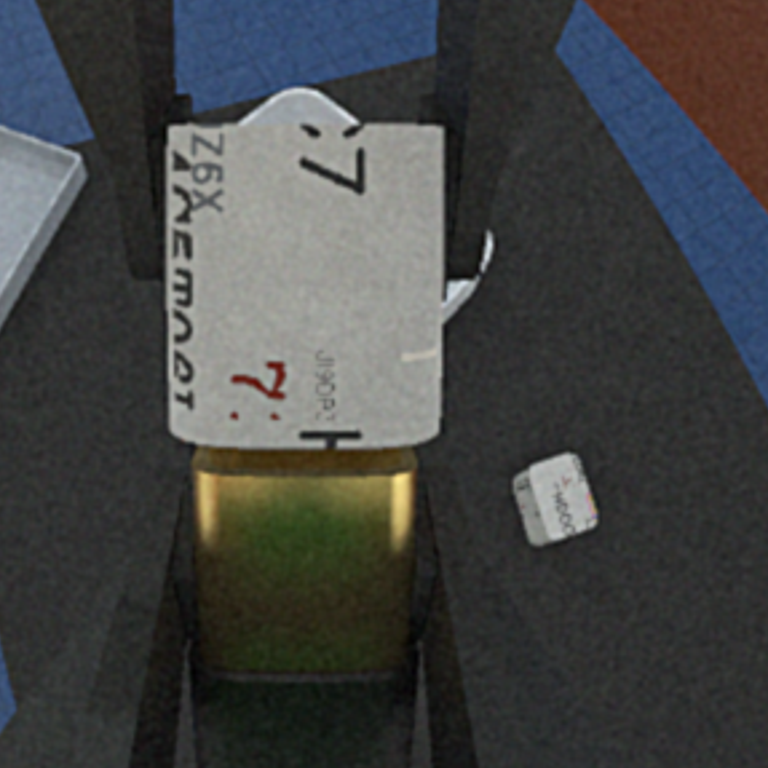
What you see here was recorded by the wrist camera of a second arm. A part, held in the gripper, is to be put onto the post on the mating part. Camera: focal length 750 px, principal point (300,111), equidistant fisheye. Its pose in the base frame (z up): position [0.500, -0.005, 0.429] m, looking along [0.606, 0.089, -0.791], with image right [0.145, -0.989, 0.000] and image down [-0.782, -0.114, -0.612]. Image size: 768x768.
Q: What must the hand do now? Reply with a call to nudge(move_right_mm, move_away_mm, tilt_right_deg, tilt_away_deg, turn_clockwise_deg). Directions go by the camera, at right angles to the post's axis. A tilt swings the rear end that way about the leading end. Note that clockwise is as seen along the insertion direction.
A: nudge(0.0, 0.0, 0, 0, 0)
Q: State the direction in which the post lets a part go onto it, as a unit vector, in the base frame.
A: [-0.84, -0.12, -0.54]
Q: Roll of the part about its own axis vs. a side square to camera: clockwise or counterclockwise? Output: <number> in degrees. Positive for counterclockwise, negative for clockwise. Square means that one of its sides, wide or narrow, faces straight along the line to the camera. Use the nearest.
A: 0
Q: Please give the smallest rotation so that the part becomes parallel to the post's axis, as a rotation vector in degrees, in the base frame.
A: [0, 0, 0]
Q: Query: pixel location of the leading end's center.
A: (304,392)
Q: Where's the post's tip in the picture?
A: (304,421)
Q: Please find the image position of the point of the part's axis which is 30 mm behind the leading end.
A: (305,140)
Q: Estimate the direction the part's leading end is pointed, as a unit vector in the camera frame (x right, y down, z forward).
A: [0.00, 1.00, -0.09]
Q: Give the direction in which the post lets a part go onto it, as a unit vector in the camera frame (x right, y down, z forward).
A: [0.00, 1.00, -0.09]
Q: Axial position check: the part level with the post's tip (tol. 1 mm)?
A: No
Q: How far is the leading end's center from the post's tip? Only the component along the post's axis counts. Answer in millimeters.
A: 3.7 mm
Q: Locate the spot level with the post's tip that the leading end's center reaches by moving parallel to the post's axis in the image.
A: (304,421)
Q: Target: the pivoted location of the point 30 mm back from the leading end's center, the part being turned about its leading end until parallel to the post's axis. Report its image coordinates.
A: (305,140)
